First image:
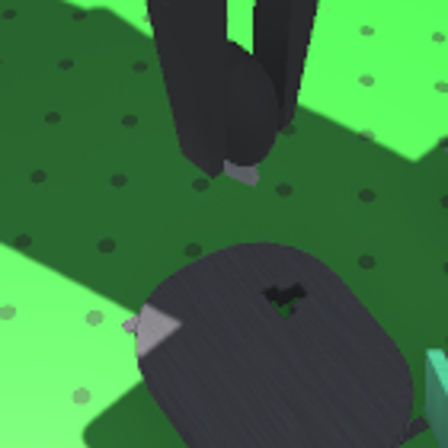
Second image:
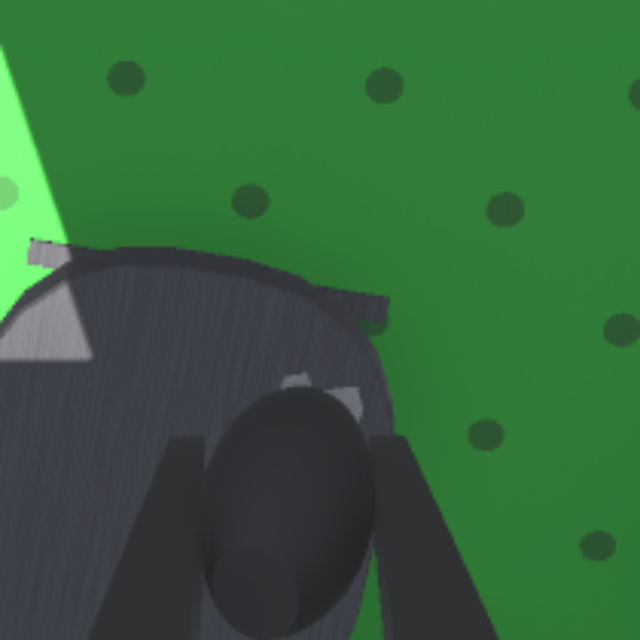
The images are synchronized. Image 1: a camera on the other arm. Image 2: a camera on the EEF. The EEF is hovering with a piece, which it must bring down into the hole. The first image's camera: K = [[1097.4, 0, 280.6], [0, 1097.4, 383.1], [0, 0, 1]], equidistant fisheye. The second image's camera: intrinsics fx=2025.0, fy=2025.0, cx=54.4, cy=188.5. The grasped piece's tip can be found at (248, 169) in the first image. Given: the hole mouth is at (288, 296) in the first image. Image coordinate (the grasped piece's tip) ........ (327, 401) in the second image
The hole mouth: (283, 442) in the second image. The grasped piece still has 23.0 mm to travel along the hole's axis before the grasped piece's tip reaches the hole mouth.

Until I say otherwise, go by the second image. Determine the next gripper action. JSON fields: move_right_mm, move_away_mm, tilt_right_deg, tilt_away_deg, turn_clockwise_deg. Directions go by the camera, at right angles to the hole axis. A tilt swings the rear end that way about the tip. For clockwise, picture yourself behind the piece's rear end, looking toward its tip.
{"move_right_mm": -4.6, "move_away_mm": 16.8, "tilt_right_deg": 11, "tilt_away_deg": 2, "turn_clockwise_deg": 24}
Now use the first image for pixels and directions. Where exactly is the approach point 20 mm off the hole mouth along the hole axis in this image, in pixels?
(293, 238)
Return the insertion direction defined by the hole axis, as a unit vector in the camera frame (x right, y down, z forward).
[-0.04, 0.50, 0.86]
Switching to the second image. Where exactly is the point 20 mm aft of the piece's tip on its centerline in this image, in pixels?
(290, 499)
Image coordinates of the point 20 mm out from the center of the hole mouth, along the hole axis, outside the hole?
(285, 536)
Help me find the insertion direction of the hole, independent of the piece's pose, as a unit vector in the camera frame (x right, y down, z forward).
[0.10, -0.37, 0.93]
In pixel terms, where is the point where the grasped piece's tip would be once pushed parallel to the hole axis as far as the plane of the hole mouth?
(321, 302)
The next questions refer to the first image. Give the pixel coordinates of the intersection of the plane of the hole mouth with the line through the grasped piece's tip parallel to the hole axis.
(246, 239)
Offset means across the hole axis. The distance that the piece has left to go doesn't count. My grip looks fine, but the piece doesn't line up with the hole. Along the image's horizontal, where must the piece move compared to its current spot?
To the right of it.
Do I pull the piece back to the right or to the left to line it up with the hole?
right
